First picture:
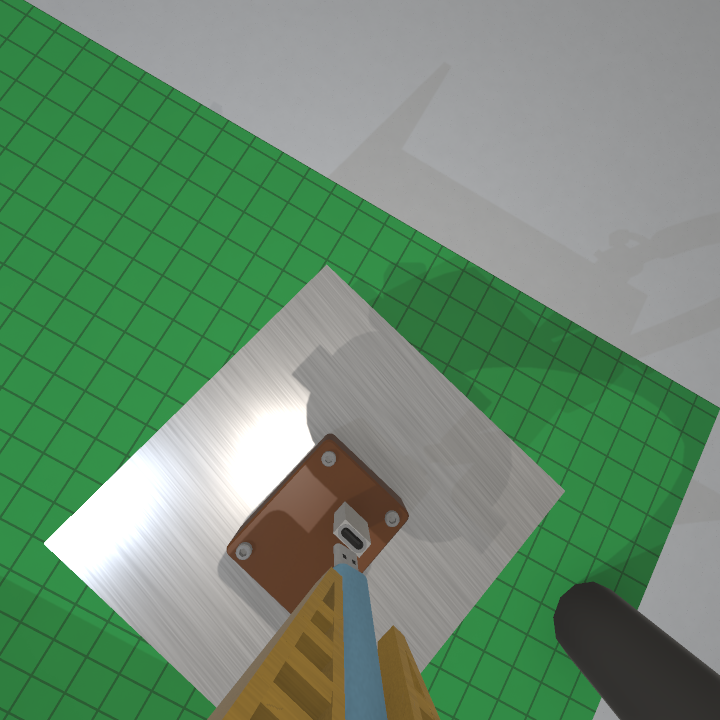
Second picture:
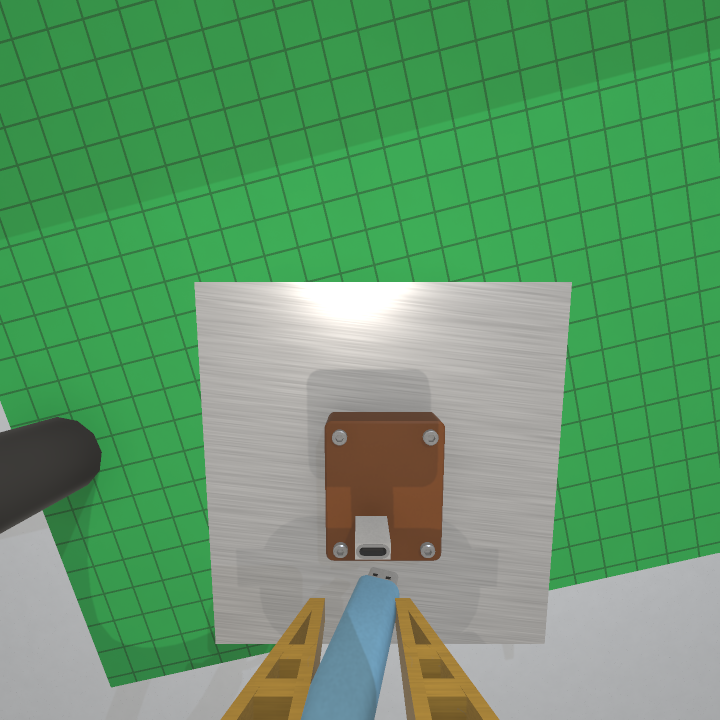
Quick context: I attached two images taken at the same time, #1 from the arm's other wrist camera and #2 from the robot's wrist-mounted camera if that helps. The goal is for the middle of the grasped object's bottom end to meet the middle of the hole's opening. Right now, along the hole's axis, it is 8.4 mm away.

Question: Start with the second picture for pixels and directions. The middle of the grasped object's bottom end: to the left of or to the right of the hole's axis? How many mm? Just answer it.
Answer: 3 mm right

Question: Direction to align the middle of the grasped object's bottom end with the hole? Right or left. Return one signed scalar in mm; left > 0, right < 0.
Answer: 3

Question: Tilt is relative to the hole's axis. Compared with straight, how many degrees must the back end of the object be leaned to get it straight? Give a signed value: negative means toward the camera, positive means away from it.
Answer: +14°

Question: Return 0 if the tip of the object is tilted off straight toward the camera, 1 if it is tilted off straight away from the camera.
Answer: 1

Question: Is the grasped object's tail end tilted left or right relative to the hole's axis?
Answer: left

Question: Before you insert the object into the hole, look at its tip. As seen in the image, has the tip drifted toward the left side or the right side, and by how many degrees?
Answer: The right side, 16 degrees
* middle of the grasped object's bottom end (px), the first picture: (345, 550)
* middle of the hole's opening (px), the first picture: (352, 538)
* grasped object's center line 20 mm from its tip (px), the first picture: (352, 639)
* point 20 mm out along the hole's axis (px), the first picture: (355, 587)
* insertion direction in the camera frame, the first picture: [-0.07, 0.07, 1.00]
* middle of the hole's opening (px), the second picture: (372, 551)
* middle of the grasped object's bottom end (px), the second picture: (384, 573)
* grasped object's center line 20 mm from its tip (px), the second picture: (364, 632)
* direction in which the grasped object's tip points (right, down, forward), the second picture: [0.30, 0.12, 0.95]
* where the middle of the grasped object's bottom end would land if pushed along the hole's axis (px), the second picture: (381, 550)
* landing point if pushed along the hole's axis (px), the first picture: (344, 533)

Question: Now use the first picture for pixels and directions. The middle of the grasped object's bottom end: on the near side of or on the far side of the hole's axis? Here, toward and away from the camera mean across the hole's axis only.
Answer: near side

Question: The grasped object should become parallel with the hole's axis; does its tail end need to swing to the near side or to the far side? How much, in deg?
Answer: 21 deg to the near side

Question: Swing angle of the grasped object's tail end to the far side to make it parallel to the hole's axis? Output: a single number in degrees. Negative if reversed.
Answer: -21
